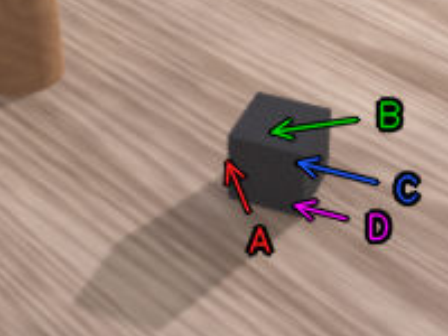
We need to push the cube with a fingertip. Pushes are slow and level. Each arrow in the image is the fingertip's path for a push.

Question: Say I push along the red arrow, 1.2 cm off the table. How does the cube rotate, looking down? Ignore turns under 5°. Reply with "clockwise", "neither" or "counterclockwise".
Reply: clockwise
